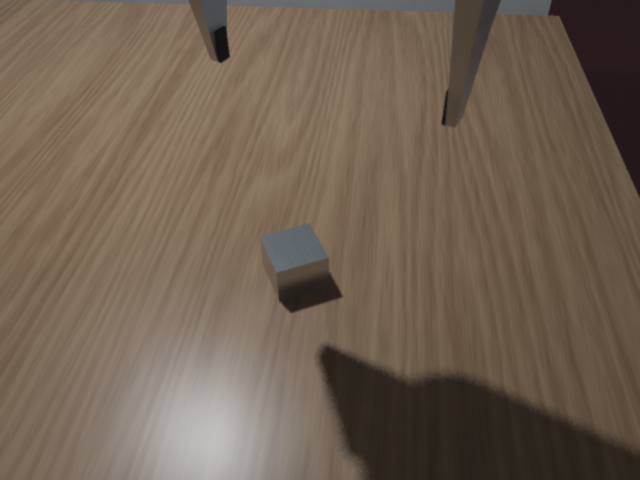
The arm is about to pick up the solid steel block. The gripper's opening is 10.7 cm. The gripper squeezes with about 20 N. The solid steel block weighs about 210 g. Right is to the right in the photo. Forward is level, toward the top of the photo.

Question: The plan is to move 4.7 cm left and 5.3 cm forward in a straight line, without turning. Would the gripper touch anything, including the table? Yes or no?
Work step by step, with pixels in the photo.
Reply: Path of the gripper's tip: (326, 88) to (230, 36)
Height above the table: 14.4 cm to 14.4 cm
Nothing is in the way.
Answer: No
